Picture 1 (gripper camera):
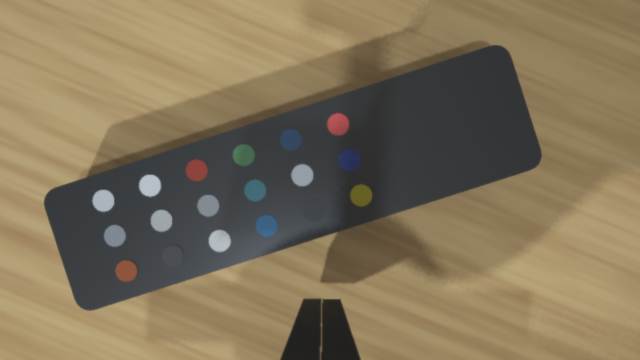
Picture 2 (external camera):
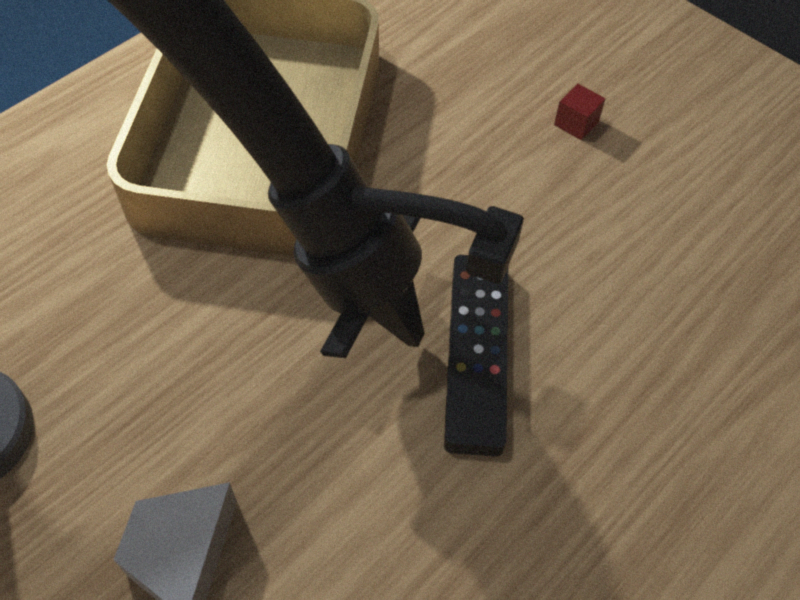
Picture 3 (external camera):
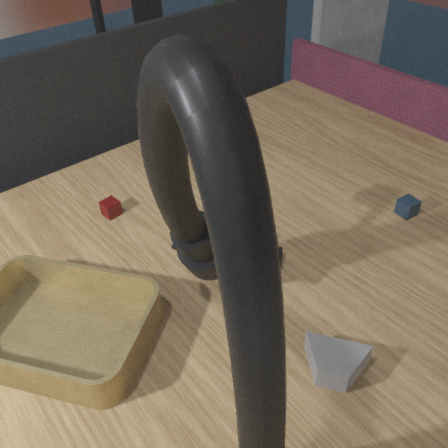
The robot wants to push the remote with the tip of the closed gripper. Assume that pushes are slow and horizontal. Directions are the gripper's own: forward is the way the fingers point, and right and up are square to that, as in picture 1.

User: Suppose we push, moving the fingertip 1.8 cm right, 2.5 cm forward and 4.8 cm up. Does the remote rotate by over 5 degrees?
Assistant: Yes

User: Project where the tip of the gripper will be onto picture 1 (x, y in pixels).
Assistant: (378, 149)

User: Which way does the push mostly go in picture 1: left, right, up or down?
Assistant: up

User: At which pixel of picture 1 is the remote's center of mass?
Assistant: (292, 178)
